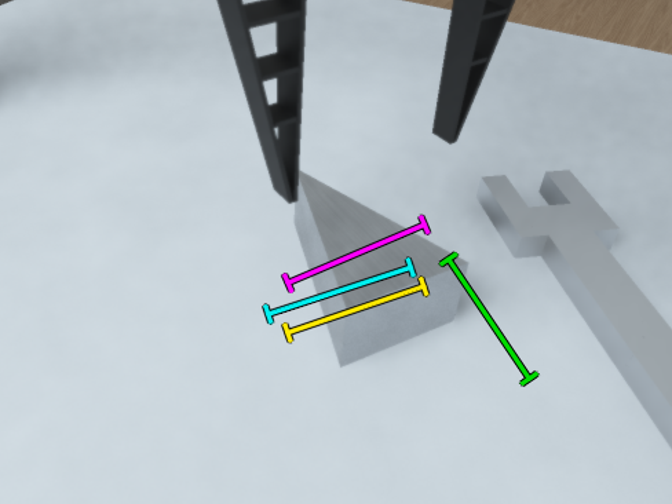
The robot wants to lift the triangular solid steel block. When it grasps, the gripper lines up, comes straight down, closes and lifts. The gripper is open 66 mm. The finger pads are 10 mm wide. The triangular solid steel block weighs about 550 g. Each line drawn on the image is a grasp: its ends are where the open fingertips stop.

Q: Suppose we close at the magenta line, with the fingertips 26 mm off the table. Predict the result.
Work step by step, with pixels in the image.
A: Open fingertips: (287, 282) and (424, 224)
Way in: clear.
The fingers overlap it by 5 mm from their tips.
Width at the pads: 38 mm
Once gripped, the pads press on it about 15° from head-on.
Weight: about 550 g
Center of mass: (362, 270), 0 mm horizontally from the middle of where it's gripped
The pads can hold that.
Answer: It's held firmly, and lifts cleanly.
